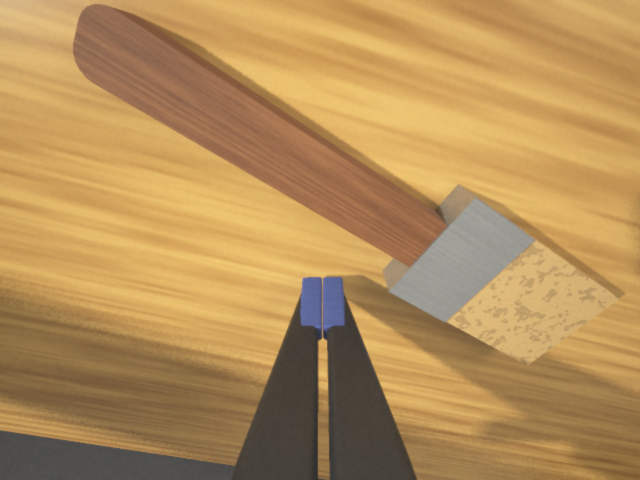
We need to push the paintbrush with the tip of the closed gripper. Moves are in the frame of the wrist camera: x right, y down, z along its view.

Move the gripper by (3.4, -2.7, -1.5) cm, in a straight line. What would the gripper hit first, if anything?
The paintbrush

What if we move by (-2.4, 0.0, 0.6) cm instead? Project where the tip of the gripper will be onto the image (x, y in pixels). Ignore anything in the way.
(259, 281)

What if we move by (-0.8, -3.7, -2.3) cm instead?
(294, 166)

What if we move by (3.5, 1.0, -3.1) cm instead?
(453, 338)

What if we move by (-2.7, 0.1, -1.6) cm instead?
(236, 293)
